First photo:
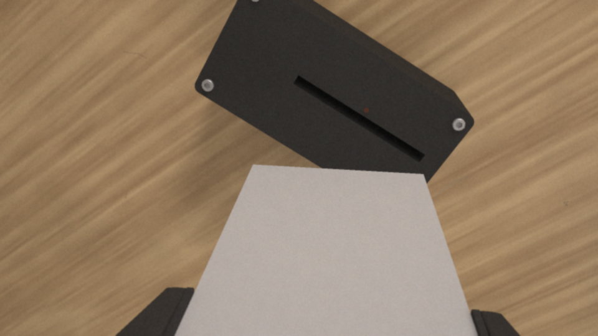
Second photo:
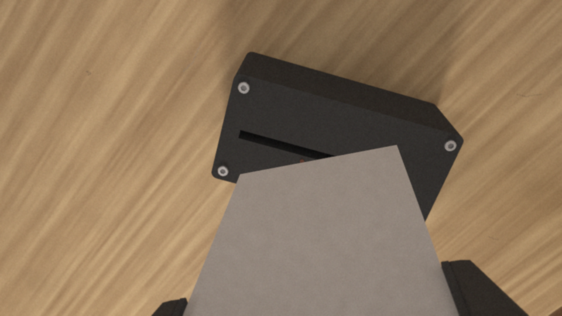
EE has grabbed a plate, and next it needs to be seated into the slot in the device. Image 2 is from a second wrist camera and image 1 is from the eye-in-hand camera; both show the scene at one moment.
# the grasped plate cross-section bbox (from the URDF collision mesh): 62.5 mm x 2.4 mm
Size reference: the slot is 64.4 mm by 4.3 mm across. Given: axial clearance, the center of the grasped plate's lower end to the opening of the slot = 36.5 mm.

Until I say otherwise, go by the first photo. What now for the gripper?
Swing the plate's rear end 2.4 deg left, pivoting on its leading end. Turn it 29.4 deg clockwise, as seen from its rear end. Shift the plate 6 mm right and 10 mm towards the camera. Then push it straight in.
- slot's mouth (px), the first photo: [359, 119]
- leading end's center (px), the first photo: [336, 172]
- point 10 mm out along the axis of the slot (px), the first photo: [359, 126]
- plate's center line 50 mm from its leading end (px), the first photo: [332, 245]
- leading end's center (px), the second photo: [316, 162]
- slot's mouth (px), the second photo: [304, 151]
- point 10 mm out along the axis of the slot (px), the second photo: [304, 160]
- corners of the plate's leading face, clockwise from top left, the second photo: [240, 173], [396, 144], [396, 150], [242, 179]
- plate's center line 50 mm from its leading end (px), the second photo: [312, 231]
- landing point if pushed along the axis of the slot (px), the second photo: [314, 129]
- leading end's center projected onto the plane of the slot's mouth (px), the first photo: [342, 140]
